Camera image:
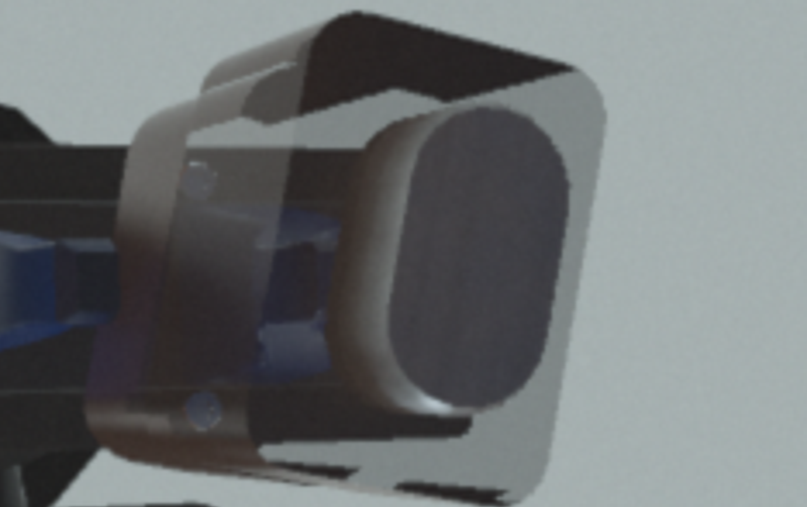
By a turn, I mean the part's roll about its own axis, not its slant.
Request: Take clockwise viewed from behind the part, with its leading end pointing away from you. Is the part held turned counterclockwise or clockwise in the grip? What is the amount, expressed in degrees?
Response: 12 degrees counterclockwise
